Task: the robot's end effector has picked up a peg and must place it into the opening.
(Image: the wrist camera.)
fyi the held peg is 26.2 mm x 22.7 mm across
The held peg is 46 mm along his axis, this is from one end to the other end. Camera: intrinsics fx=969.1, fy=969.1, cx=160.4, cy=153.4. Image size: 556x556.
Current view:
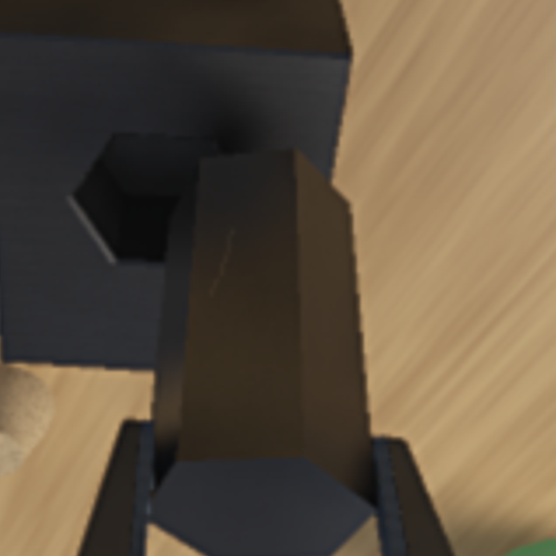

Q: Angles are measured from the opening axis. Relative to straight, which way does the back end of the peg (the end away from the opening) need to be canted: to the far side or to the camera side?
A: Camera side
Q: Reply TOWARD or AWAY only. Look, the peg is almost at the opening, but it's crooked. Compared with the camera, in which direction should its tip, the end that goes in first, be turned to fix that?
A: AWAY
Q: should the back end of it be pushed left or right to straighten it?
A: right
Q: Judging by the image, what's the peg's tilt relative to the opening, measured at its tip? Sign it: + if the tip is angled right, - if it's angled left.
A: 2°
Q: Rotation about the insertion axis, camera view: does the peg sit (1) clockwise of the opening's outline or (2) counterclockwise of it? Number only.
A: 2
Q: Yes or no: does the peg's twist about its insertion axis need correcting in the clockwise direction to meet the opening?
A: Yes
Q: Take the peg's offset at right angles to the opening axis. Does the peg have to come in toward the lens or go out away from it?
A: out
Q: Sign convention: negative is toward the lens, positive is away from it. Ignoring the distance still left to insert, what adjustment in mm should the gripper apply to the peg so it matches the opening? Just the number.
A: 7
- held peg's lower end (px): (259, 211)
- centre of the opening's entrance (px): (160, 204)
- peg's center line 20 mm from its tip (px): (257, 322)
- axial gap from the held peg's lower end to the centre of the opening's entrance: 10 mm
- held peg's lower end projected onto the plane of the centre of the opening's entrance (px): (256, 171)
